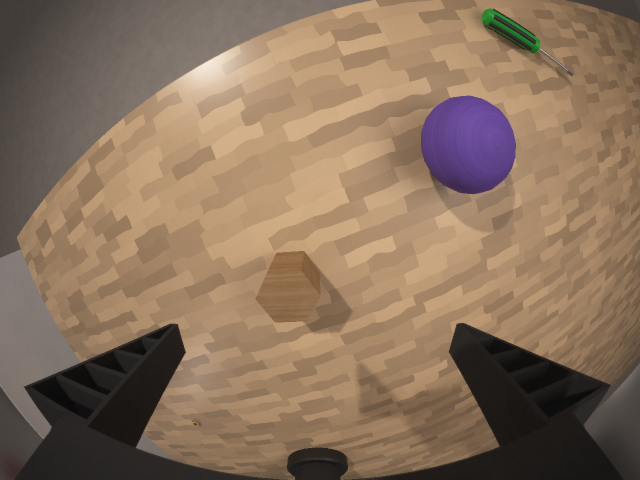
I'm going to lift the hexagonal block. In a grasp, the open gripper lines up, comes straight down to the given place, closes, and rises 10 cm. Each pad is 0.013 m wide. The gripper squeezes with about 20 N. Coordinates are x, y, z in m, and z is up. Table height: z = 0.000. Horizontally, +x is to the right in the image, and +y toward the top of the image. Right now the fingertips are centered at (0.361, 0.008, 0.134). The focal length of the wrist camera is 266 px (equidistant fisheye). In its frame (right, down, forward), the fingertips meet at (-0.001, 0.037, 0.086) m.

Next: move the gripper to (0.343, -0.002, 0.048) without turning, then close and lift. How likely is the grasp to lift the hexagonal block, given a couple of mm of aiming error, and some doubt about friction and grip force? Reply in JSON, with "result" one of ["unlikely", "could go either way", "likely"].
{"result": "unlikely"}
